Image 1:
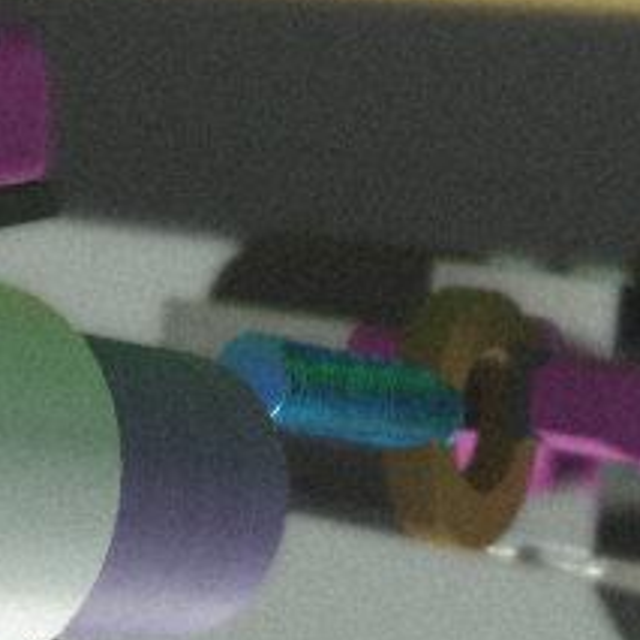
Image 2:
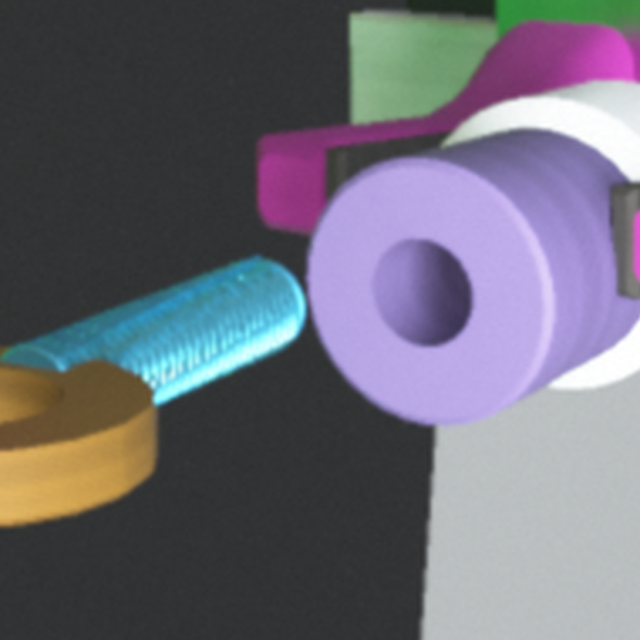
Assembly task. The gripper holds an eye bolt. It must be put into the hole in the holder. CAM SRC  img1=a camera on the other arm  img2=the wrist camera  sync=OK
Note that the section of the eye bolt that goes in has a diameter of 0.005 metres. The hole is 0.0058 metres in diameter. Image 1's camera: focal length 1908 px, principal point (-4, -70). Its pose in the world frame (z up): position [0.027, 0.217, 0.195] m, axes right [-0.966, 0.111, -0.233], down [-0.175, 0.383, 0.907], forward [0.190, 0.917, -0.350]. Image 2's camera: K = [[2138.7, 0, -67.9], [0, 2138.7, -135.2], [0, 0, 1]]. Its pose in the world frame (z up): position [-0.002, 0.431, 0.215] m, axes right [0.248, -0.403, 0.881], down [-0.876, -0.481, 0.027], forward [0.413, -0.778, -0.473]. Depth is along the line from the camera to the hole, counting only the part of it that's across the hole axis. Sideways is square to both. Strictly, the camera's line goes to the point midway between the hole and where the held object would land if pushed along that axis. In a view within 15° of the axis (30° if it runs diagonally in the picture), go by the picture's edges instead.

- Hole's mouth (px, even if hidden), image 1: (172, 490)
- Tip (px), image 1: (249, 376)
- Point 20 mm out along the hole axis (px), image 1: (350, 506)
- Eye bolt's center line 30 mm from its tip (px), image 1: (487, 420)
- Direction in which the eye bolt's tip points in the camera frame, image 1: [-0.62, -0.27, -0.73]
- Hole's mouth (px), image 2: (422, 292)
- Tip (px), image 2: (264, 303)
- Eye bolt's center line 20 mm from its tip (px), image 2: (51, 391)
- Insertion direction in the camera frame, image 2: [0.61, -0.01, 0.79]
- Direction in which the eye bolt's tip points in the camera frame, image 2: [0.61, -0.04, 0.79]
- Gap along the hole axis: 6 mm
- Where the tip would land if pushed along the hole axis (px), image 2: (313, 286)
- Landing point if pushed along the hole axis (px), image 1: (196, 366)
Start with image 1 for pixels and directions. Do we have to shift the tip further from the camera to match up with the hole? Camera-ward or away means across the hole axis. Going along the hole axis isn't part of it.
Yes
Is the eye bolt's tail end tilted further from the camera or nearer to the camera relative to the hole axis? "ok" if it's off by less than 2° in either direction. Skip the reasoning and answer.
ok
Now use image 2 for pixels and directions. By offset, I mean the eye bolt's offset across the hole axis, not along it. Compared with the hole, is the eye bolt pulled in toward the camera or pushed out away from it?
Pushed out
